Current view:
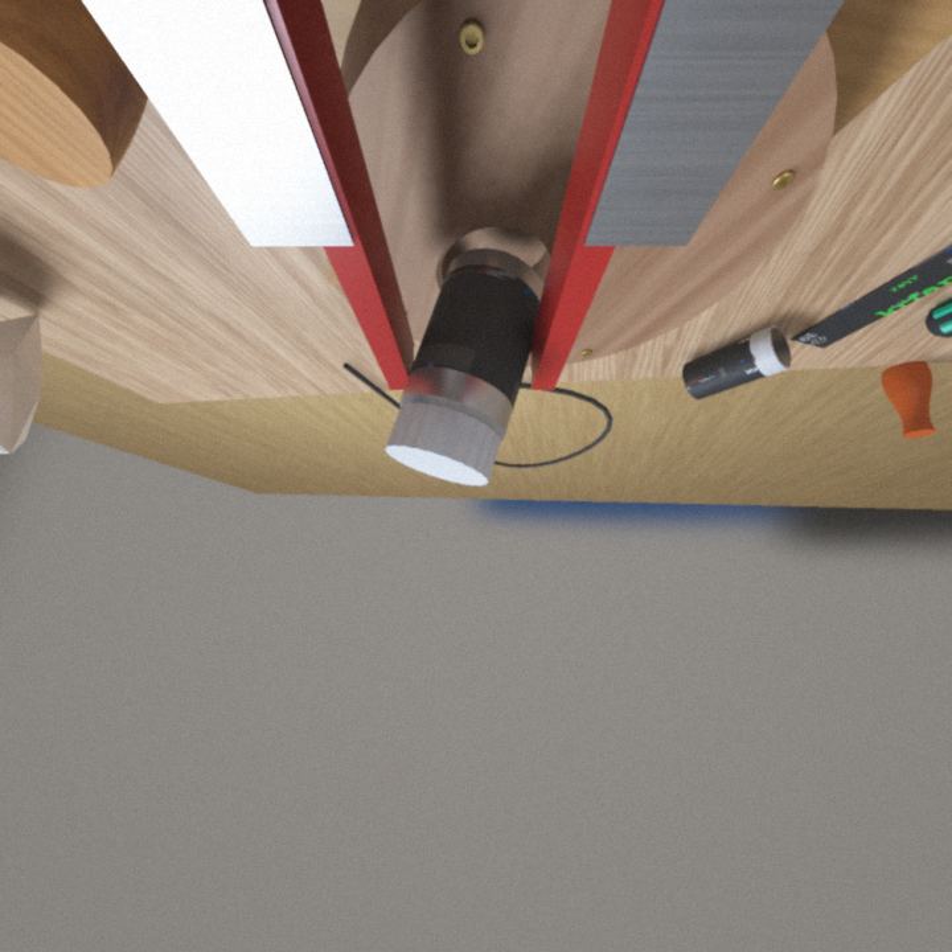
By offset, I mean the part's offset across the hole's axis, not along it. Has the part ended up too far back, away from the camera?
No
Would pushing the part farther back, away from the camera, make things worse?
No
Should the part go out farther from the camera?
Yes
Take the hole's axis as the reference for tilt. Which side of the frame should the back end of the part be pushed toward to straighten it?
Right
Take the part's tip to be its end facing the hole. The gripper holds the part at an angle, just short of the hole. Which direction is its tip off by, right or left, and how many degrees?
Right, 17 degrees
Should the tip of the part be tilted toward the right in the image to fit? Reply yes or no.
no
